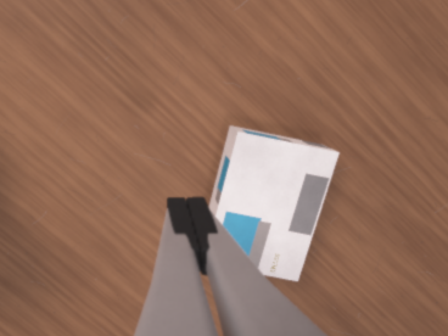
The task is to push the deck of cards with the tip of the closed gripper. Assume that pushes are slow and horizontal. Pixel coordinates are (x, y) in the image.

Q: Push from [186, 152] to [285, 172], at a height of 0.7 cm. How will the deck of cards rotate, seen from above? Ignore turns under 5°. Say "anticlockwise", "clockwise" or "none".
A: clockwise
